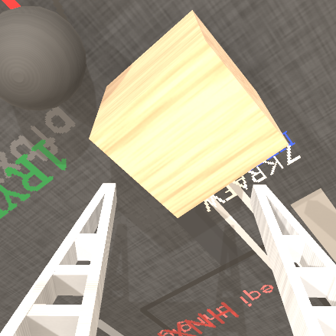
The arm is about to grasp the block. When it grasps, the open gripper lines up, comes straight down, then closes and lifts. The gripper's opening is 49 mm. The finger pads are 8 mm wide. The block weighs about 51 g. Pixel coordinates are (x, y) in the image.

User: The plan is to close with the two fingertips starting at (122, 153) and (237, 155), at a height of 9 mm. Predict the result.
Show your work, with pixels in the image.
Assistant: Way in: clear.
The fingers overlap it by 35 mm from their tips.
They meet a corner or a slope.
That's too steep for friction to hold.
Answer: It slips out as the fingers close.
